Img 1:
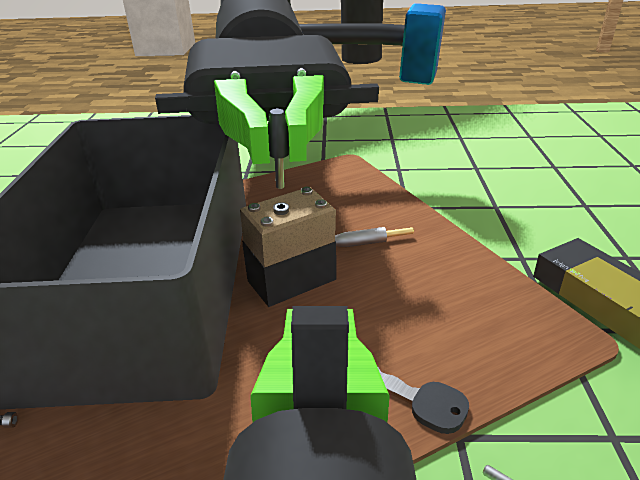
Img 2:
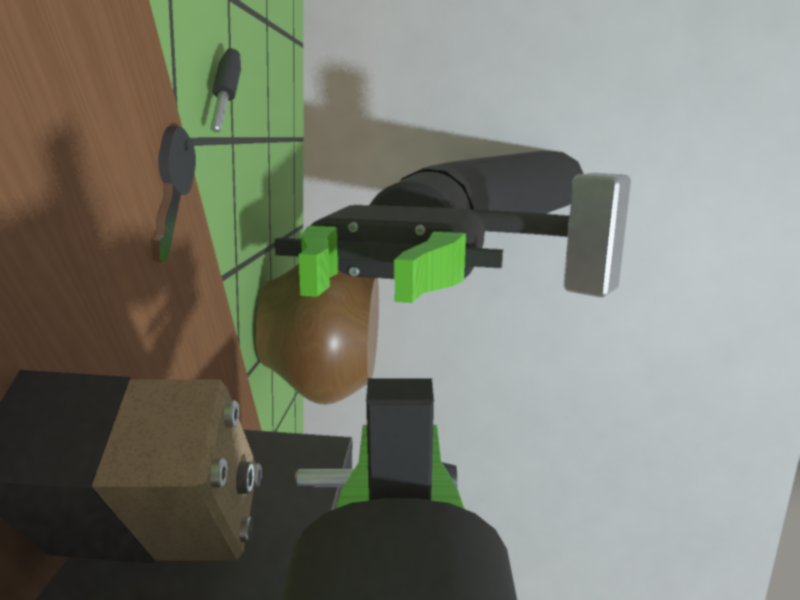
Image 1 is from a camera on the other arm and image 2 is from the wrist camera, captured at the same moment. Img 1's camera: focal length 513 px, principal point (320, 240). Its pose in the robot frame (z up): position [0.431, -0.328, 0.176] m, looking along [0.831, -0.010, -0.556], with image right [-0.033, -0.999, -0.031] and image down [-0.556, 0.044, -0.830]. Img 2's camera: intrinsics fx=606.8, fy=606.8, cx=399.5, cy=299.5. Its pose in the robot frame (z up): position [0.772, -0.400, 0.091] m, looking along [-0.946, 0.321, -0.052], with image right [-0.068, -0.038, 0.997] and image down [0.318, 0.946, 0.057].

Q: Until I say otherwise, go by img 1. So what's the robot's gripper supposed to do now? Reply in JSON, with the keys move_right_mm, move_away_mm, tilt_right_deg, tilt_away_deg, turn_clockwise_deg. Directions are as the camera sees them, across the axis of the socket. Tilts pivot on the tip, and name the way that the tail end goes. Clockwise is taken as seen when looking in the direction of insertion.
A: {"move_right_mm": 0.0, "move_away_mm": 0.0, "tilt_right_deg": 0, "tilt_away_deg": 0, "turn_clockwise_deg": 0}
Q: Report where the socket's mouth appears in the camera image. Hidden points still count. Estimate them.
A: (281, 206)
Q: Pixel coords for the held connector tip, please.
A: (280, 187)
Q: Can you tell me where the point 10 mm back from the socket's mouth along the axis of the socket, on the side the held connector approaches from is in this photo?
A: (280, 189)
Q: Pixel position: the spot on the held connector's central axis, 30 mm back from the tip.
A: (277, 129)
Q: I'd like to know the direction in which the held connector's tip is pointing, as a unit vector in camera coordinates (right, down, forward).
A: [-0.01, 0.79, 0.61]
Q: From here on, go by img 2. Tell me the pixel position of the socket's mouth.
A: (250, 477)
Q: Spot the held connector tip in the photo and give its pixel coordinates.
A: (296, 477)
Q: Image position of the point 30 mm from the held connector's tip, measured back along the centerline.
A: (420, 477)
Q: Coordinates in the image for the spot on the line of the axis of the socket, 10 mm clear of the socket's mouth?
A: (292, 477)
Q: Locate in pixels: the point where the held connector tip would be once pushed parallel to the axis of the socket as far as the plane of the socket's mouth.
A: (250, 477)
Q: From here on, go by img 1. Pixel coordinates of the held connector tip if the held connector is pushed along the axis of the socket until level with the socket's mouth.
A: (281, 206)
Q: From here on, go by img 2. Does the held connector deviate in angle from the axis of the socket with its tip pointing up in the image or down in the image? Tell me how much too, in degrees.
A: 0°
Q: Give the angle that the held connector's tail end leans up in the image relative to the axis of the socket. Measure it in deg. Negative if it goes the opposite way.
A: 0
